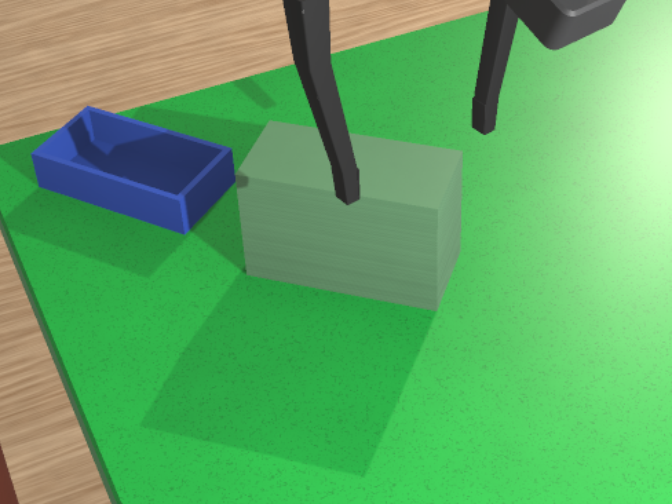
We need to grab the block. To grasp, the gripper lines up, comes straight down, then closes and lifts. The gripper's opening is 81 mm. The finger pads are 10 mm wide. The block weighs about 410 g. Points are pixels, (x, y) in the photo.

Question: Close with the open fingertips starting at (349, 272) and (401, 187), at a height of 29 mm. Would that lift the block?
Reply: Yes.
